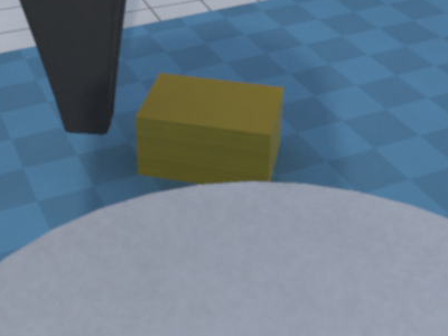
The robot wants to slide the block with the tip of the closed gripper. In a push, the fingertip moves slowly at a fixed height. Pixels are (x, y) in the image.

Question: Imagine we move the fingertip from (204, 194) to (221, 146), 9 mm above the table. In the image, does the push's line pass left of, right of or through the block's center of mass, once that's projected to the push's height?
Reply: Right of it

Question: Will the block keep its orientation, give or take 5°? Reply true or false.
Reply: false
